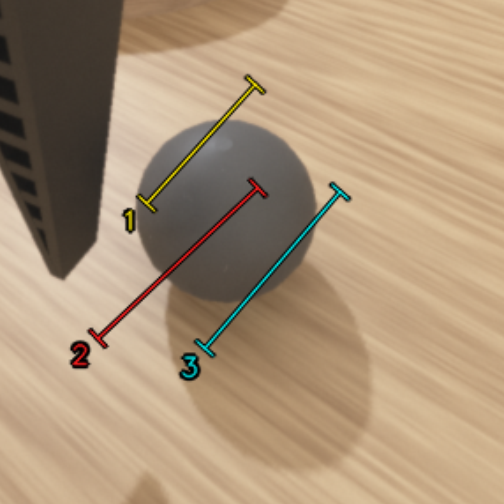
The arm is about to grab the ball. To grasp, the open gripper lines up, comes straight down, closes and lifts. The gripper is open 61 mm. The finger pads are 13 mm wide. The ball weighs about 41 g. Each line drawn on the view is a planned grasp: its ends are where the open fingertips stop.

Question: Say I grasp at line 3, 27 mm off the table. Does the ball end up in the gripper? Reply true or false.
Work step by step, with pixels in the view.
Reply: Open fingertips: (204, 348) and (340, 191)
Way in: clear.
The fingers overlap it by 18 mm from their tips.
They only catch its edge, so the first finger pushes it aside.
Answer: false
